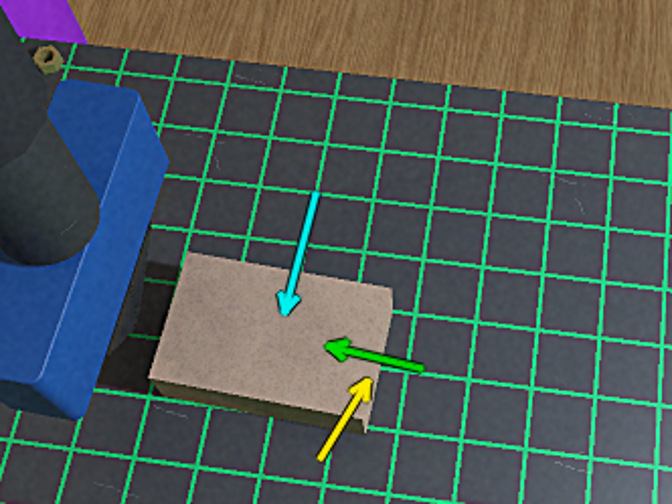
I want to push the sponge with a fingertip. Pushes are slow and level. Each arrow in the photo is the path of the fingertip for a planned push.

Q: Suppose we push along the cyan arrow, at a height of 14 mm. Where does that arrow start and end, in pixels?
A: From (315, 193) to (284, 311)

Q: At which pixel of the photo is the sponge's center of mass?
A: (276, 343)

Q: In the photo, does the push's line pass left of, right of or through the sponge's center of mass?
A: Through it

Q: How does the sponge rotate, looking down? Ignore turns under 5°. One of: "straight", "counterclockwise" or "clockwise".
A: straight
